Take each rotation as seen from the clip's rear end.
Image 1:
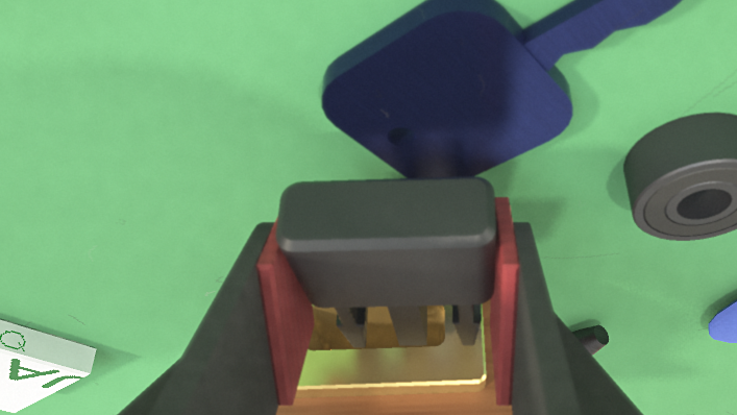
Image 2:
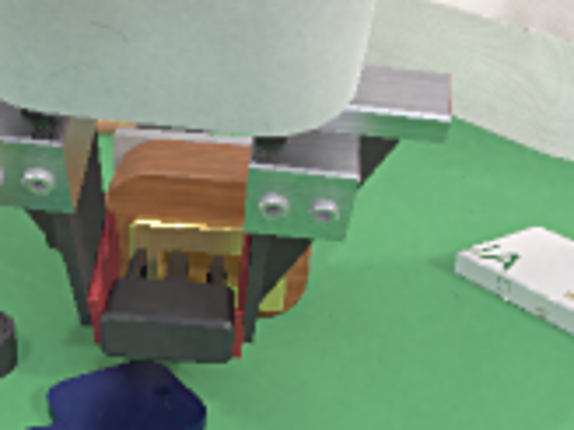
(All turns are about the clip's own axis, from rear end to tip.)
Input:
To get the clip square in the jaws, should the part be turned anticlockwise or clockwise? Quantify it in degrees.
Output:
0°
